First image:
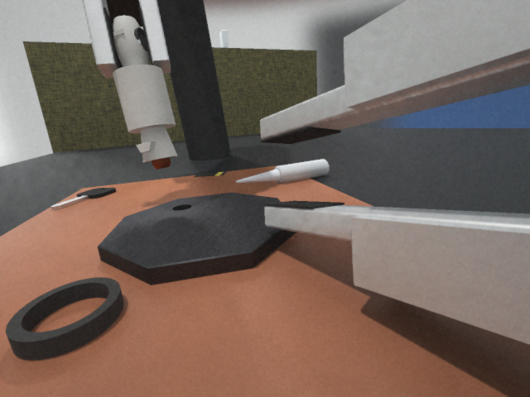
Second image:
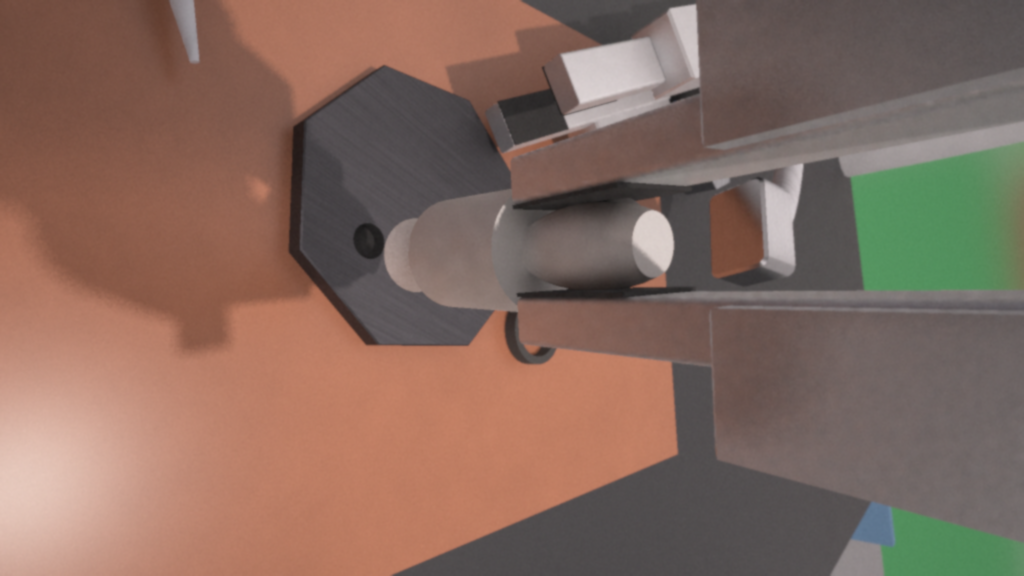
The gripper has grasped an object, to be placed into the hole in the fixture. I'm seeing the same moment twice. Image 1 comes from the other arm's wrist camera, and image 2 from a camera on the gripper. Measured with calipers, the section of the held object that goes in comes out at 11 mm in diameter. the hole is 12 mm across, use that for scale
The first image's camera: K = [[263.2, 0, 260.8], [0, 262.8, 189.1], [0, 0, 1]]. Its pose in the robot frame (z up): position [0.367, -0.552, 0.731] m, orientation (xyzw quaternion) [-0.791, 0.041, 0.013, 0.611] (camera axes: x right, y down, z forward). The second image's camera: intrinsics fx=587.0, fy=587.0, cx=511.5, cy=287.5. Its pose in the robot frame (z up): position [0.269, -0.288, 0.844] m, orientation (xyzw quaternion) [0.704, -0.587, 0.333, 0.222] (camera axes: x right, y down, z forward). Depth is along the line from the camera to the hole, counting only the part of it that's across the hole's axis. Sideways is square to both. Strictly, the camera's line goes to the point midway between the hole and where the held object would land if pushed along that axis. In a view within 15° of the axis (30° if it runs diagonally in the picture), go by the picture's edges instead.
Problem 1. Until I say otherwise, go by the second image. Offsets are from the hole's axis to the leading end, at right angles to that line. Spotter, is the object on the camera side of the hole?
Yes

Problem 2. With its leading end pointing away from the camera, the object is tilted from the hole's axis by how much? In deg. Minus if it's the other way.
+8

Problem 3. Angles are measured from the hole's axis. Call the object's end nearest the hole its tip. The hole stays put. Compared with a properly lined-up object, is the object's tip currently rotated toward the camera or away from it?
The tip is rotated 8° away from the camera.

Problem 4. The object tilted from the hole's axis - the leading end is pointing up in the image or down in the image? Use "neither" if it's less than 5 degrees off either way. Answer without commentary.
neither

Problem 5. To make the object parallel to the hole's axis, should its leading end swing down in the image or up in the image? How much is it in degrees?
4 degrees down

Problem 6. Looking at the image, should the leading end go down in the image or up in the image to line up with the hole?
Up

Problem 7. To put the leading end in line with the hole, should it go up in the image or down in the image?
Up
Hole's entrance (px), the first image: (182, 207)
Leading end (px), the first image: (163, 168)
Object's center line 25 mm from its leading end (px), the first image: (152, 128)
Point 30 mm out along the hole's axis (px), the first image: (175, 161)
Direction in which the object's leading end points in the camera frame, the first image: [0.20, 0.97, 0.15]
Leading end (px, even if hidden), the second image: (407, 255)
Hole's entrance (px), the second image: (369, 241)
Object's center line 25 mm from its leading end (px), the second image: (455, 253)
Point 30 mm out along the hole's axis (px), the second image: (427, 227)
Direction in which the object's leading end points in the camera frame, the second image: [-0.64, -0.02, 0.77]
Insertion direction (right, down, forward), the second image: [-0.73, 0.08, 0.68]
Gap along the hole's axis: 26.0 mm
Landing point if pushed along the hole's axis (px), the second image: (358, 265)
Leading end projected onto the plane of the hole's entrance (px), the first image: (169, 207)

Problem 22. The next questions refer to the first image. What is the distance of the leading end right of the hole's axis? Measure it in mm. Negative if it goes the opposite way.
-7.7

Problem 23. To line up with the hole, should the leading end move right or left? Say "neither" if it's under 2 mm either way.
Right
